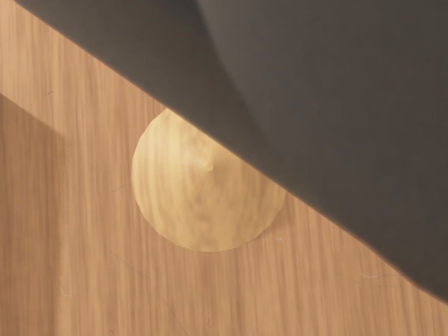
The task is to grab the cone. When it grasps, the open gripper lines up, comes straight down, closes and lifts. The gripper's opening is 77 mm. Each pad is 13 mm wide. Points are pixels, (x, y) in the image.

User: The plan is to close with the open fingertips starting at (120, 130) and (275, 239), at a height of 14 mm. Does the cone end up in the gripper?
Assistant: No
